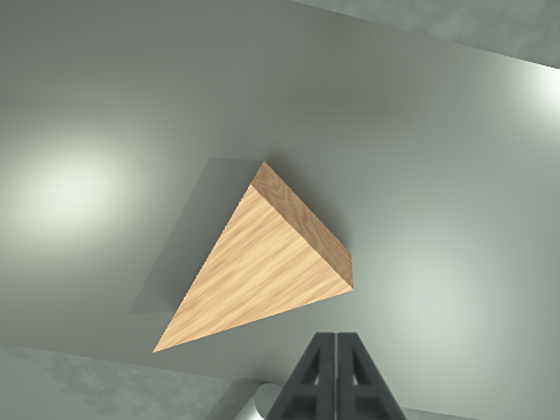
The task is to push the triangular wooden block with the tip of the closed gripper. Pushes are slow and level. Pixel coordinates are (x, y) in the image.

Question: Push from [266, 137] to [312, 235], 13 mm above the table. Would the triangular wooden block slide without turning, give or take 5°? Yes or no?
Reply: No
